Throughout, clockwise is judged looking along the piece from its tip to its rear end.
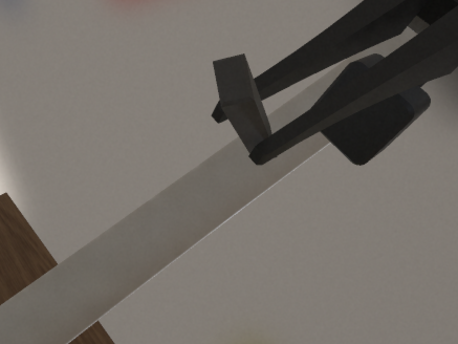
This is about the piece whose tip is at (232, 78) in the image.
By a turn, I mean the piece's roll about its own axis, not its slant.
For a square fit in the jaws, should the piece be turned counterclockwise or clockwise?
counterclockwise
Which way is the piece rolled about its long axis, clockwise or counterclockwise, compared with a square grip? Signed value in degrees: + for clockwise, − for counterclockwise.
31
